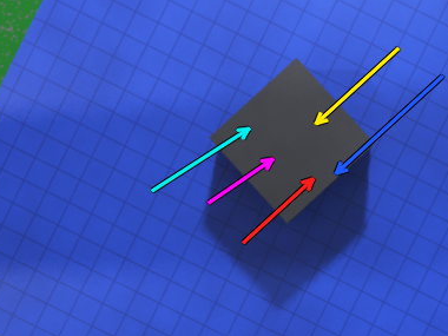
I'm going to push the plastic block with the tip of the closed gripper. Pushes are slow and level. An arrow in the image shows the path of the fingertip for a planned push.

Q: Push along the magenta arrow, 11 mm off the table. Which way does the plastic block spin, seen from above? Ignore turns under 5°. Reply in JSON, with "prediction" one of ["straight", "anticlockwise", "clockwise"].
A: {"prediction": "straight"}
